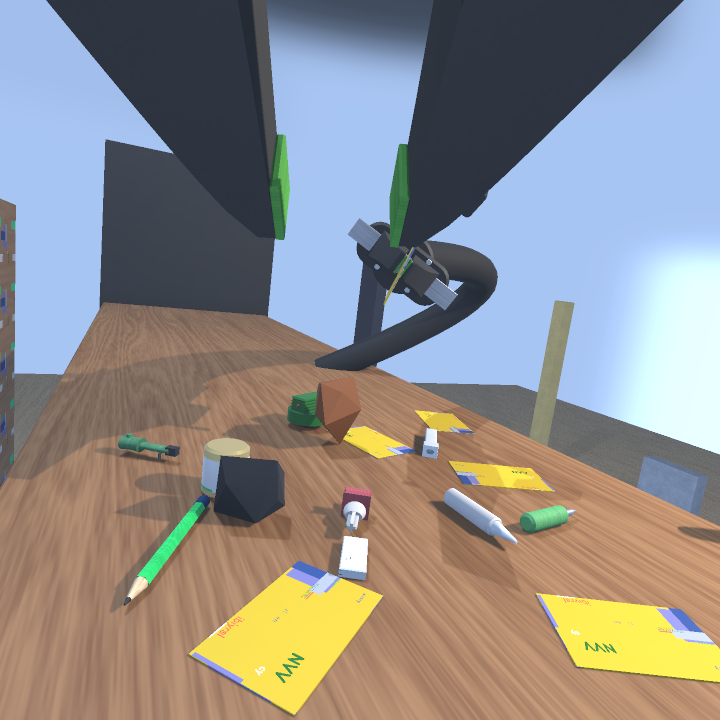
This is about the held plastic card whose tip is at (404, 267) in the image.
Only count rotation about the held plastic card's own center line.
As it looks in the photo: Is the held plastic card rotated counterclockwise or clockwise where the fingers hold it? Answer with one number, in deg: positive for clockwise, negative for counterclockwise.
-9
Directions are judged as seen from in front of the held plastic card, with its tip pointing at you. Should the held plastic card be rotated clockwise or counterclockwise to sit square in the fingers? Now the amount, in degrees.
Clockwise, 9 degrees
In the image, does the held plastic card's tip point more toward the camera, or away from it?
Toward
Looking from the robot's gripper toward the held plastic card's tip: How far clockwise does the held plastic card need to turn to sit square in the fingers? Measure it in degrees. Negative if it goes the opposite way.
-9
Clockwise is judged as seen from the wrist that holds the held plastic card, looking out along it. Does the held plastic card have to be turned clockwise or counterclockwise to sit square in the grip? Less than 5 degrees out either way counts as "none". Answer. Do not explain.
Counterclockwise
